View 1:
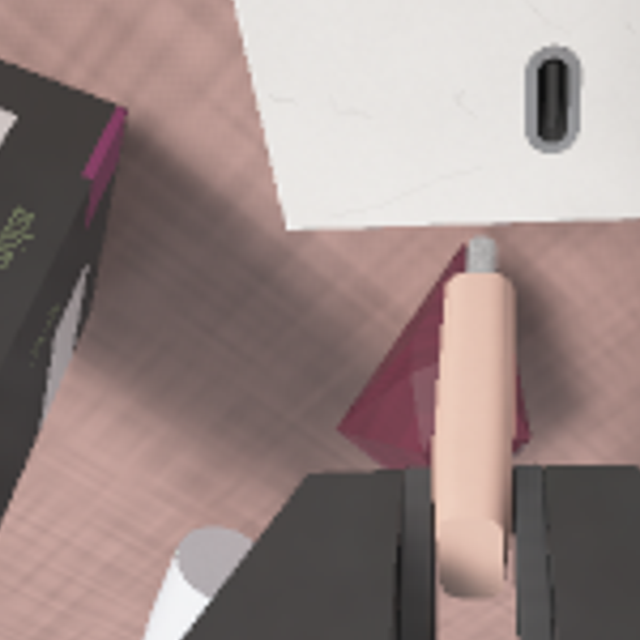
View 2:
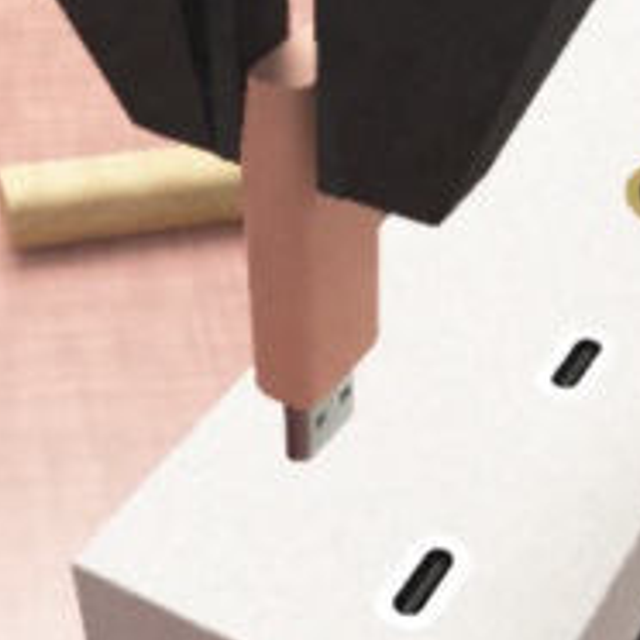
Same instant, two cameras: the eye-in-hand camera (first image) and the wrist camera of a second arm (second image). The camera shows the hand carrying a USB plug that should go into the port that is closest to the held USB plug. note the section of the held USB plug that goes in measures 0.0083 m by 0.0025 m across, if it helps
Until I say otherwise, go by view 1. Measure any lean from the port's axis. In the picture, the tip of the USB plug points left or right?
right
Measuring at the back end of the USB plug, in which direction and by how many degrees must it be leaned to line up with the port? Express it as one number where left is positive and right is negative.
-2.3°
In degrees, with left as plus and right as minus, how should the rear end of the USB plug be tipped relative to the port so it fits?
-2.3°
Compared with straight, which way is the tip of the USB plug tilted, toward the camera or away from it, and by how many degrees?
Away from the camera, 3.2°
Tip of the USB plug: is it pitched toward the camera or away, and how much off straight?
Away, 3.2°
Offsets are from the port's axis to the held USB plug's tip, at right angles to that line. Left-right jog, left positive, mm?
-7.5 mm
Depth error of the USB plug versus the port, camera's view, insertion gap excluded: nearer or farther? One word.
farther
